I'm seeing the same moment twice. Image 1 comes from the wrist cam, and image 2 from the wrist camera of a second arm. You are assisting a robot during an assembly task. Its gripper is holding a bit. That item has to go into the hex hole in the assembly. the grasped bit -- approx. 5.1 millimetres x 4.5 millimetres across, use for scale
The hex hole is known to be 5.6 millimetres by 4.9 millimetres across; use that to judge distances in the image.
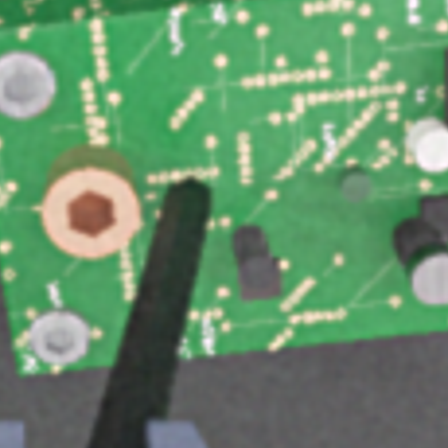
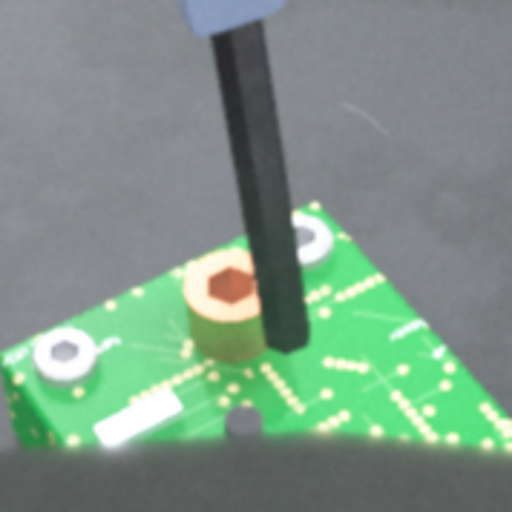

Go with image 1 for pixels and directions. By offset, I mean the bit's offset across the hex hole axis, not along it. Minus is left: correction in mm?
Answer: -10 mm
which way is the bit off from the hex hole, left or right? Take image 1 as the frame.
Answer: right
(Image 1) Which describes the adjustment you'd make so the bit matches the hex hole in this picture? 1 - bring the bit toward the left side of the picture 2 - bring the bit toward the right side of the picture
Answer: 1
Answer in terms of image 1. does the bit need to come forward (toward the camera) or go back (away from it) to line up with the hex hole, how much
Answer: back, 1 mm
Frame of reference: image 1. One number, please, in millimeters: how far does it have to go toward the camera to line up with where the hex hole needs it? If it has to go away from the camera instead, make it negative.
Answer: -1 mm
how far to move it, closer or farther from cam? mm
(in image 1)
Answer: farther, 1 mm
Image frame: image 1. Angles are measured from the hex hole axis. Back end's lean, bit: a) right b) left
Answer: b
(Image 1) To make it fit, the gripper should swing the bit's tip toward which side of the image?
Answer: Left
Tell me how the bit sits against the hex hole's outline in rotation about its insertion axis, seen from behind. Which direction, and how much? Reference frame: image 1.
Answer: Clockwise, 7 degrees
